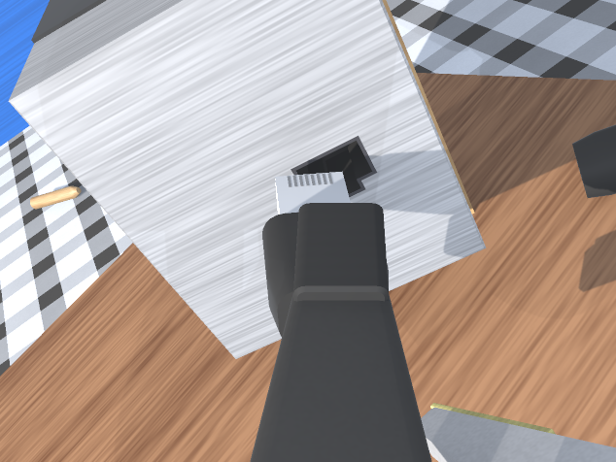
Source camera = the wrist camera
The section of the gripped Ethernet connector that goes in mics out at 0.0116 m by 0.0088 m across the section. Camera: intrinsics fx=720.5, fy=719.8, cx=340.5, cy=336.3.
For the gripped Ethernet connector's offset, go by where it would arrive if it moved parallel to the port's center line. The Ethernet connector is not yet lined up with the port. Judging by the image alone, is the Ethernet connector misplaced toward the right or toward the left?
Toward the left
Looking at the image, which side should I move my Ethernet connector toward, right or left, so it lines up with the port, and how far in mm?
Right, 5.1 mm
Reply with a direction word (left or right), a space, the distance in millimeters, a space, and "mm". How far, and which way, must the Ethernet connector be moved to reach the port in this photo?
right 5.1 mm
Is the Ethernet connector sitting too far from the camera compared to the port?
No
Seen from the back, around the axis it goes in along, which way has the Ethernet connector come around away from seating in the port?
Clockwise
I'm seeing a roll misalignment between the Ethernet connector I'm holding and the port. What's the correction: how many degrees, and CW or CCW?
25.2° CCW
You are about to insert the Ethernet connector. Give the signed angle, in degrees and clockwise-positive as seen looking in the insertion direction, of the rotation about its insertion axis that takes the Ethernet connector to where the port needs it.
-25.2°
